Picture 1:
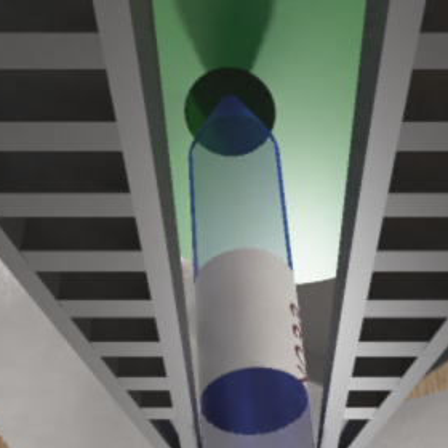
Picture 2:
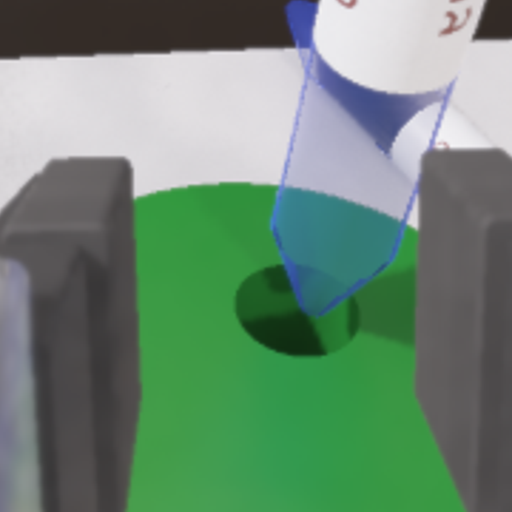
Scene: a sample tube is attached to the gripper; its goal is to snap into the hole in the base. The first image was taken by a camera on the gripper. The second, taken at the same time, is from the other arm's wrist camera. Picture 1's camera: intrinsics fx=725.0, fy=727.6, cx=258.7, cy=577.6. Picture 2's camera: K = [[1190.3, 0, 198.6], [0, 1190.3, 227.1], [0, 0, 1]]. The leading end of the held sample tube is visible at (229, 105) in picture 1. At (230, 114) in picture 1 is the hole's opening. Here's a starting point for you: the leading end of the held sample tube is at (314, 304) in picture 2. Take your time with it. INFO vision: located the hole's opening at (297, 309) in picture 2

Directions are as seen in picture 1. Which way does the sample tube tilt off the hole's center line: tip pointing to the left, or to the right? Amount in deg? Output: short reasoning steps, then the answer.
Tip at (229, 105)
50 mm back along its center line: (240, 238)
If it were straight, that would be at (226, 240)
The difference has a component of 13.7 px to the right
At about 4.01 px/mm, that's 13.7 / 4.01 = 3.4 mm
Its tail end leans asin(3.4 / 50) = 4° that way, so its tip points to the left
Answer: 4° left

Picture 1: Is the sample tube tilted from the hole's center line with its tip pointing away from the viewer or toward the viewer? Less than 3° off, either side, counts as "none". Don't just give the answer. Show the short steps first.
If it were straight, the sample tube would be seen about 34° from end-on
It's seen about 34° from end-on
Its tail end leans 34 - 34 = 0°
Answer: none

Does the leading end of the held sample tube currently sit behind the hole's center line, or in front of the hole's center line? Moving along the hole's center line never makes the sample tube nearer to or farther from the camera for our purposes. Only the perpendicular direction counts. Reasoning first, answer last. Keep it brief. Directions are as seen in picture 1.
Picture 1: tip at (229, 105), hole at (230, 114)
Picture 2: tip at (314, 304), hole at (297, 309)
Let g be the gap along the axis, d the offset away from picture 1's camera, and s the offset to the right in picture 1
s ≈ -0.2 mm
In picture 1 it looks -2.0 mm out along the axis: 0.57 g + 0.82 d = -2.0
In picture 2 it looks 1.6 mm out along the axis: 0.7 g - 0.18 d - 0.69 s = 1.6
Solving: g = 1.2 mm, d = -3.3 mm
Answer: In front
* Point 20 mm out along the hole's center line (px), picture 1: (229, 164)
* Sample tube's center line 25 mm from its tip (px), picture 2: (338, 220)
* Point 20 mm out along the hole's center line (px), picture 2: (313, 237)
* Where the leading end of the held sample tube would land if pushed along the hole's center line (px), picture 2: (313, 309)
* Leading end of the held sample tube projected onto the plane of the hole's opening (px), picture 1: (229, 102)

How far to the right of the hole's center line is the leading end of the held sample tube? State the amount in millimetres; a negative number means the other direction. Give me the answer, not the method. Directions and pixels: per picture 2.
3.2

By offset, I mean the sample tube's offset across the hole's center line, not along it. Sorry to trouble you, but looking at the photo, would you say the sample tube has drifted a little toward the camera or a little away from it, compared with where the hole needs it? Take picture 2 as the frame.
away
